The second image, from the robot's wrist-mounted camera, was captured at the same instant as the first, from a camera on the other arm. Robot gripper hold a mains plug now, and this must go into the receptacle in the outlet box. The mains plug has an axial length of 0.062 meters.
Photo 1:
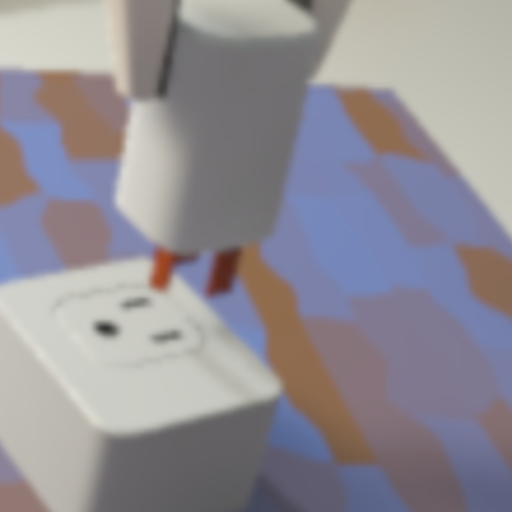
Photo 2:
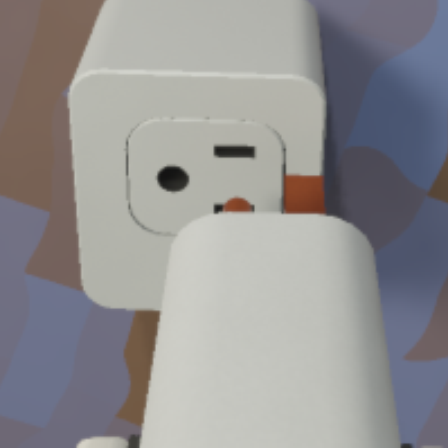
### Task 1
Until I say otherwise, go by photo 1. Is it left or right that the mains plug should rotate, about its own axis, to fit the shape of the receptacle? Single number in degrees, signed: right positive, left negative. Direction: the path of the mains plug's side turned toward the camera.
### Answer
-1

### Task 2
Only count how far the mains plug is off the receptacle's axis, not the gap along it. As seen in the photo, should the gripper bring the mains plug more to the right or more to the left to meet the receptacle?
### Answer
It should bring it more to the left.

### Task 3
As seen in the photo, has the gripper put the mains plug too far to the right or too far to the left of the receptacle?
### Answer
It has put it too far to the right.

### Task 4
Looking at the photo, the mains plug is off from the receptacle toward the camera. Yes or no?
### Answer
No
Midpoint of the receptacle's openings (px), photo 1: (130, 324)
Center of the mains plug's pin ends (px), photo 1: (181, 282)
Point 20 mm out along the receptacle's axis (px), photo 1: (146, 242)
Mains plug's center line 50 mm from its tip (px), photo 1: (226, 67)
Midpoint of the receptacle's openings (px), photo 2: (205, 180)
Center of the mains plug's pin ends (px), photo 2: (272, 207)
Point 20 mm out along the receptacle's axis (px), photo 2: (196, 262)
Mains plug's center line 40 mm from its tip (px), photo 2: (270, 420)
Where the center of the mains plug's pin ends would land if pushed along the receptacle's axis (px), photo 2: (272, 178)
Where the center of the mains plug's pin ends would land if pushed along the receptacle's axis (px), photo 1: (174, 312)

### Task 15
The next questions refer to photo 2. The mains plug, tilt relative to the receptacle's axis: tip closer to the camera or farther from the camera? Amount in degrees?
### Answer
0°

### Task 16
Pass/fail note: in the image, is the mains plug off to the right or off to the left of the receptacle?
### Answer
Off to the right
